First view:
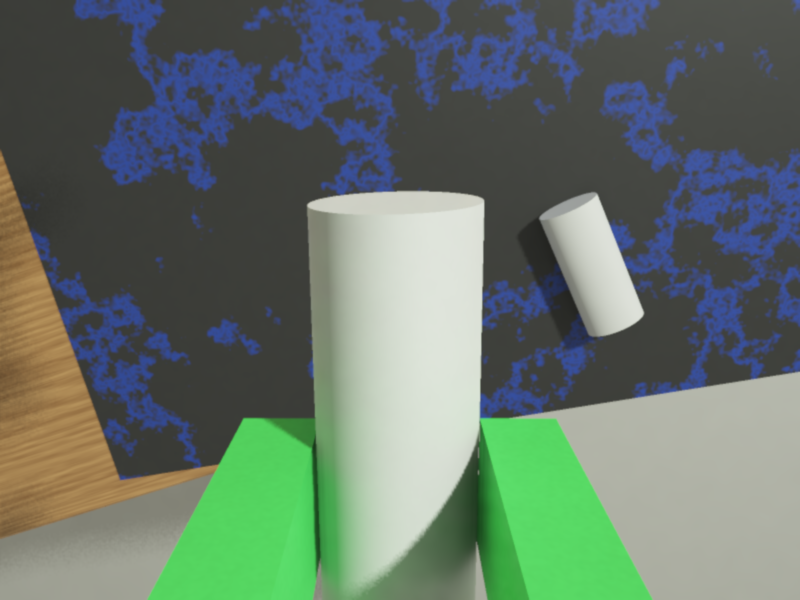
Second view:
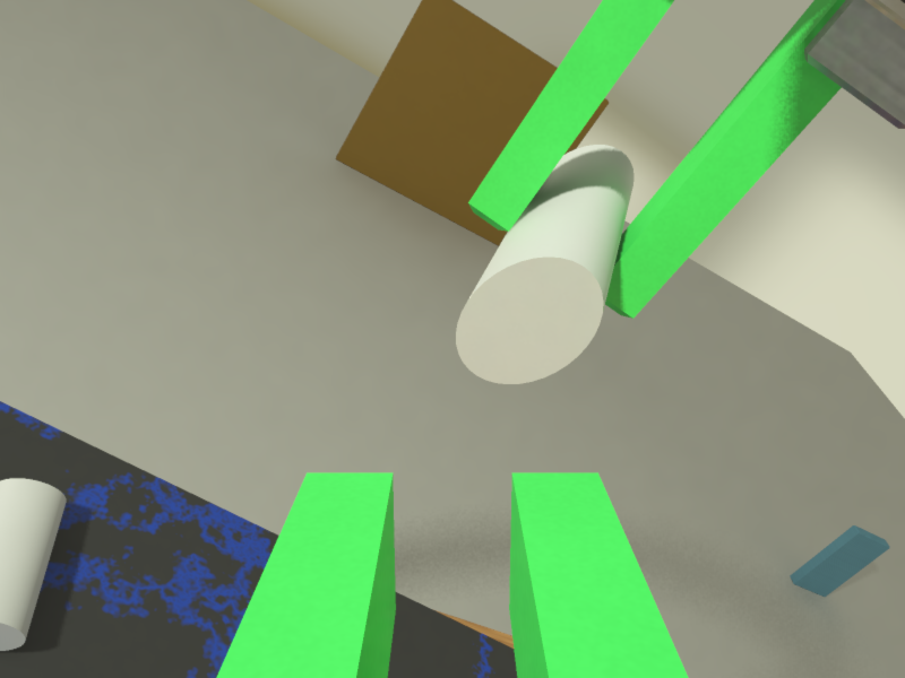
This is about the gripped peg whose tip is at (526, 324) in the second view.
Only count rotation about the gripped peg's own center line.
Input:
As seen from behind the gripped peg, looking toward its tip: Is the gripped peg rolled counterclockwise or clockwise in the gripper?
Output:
counterclockwise
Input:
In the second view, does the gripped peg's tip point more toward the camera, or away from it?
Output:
toward
